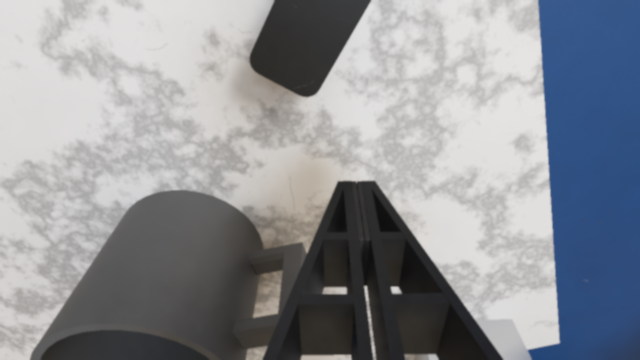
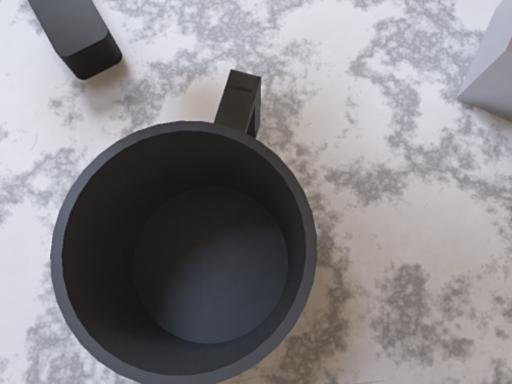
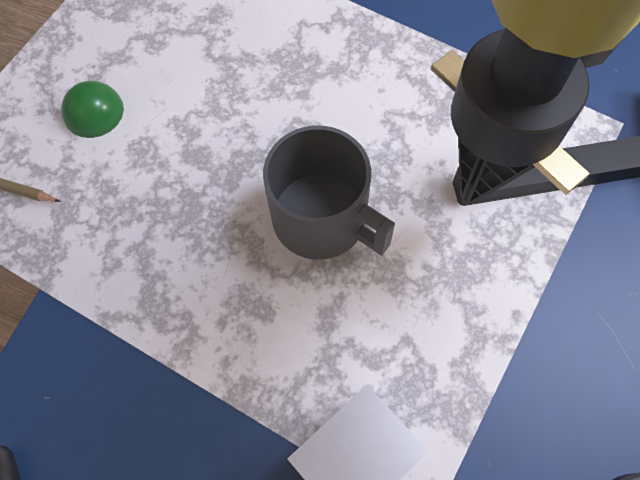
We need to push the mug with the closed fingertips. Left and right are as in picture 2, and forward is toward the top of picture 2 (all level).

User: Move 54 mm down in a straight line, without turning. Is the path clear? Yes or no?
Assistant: Yes
